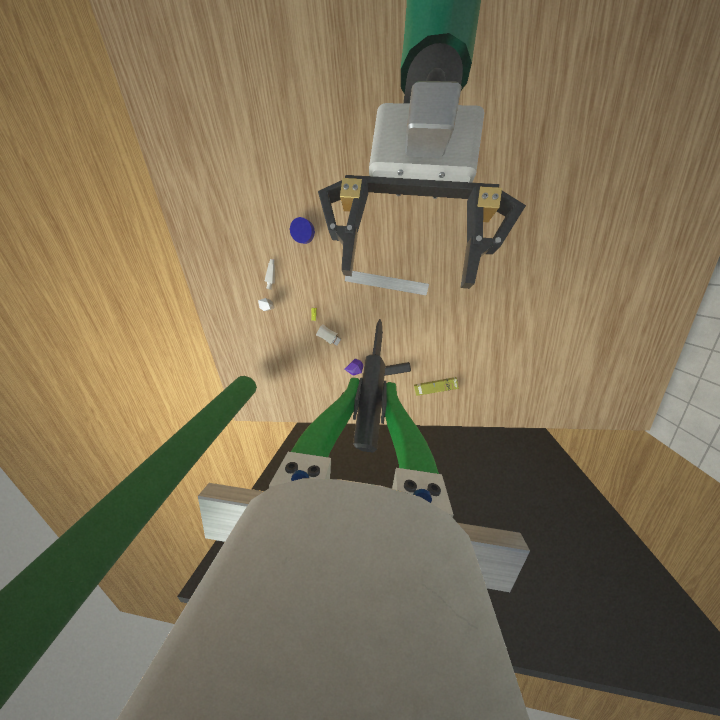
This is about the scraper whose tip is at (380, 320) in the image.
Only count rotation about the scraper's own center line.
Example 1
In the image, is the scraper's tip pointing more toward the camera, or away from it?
away
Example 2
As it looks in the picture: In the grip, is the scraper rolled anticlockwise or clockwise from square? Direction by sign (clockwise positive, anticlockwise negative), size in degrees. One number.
-19
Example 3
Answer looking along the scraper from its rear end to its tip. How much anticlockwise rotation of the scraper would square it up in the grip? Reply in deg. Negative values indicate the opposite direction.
-19
